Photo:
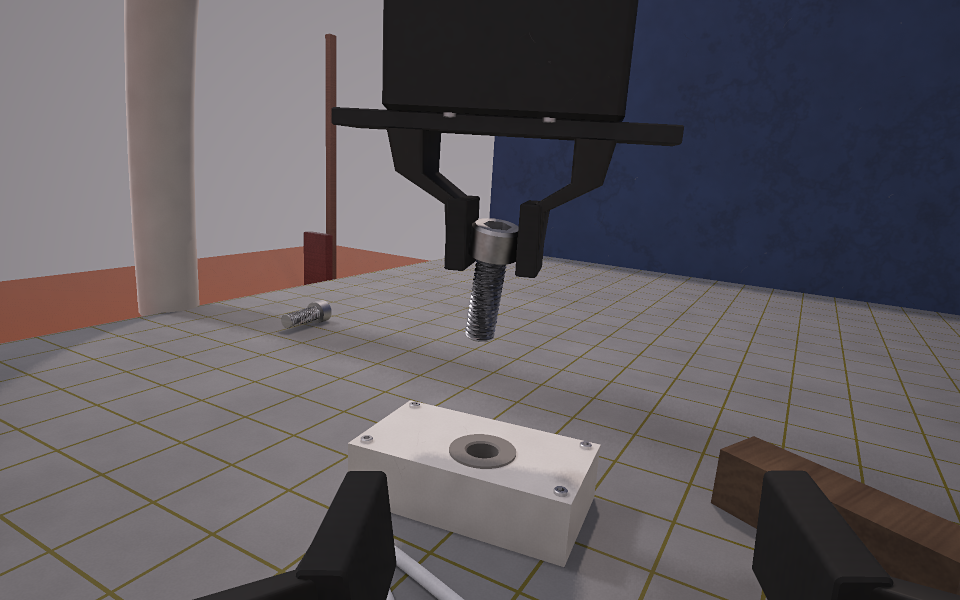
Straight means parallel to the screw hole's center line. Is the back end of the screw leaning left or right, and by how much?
Right, 5°
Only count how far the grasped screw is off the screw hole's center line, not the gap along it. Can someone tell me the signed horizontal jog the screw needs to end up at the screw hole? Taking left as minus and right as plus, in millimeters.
+4 mm
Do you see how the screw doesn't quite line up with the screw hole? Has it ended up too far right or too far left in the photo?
It's ended up too far left.
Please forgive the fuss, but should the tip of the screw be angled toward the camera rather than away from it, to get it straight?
Yes
